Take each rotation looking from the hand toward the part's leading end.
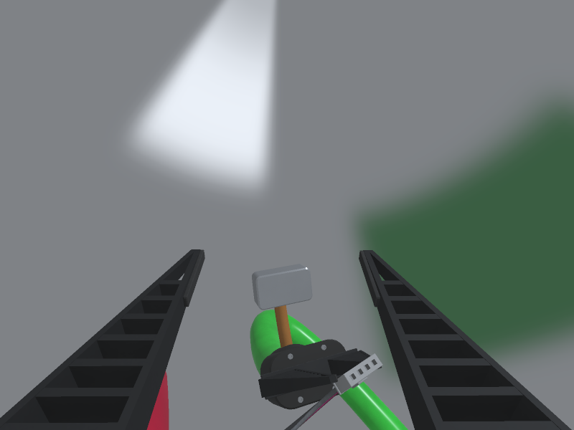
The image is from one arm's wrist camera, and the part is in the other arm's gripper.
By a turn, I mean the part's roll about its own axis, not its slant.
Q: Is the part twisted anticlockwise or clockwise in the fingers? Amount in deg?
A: Clockwise, 14 degrees
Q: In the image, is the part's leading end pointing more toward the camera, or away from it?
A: Toward
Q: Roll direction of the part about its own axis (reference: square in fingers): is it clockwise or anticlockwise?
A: Clockwise
